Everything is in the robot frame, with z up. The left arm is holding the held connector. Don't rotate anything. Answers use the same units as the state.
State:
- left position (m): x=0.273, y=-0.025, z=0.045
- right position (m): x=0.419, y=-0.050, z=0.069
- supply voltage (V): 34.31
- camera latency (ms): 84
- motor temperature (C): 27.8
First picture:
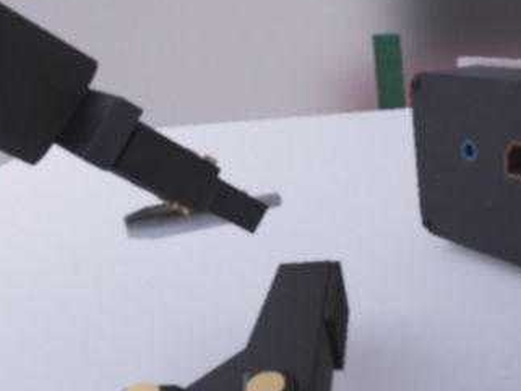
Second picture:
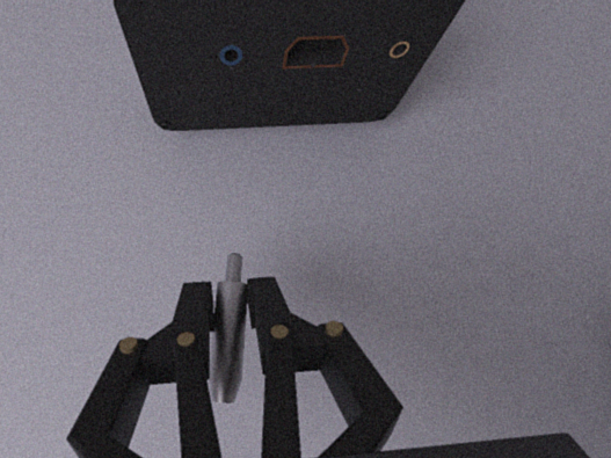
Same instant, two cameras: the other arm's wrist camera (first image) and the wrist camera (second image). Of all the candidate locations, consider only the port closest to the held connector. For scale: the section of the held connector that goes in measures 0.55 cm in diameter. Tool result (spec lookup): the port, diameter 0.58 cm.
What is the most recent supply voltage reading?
34.31 V
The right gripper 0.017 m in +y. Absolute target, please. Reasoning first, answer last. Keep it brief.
Now at x=0.419, y=-0.050, z=0.069
Move by x=0.000, y=0.017, z=0.000
x: 0.419 + 0.000 = 0.419
y: -0.050 + 0.017 = -0.033
z: 0.069 + 0.000 = 0.069
Answer: x=0.419, y=-0.033, z=0.069
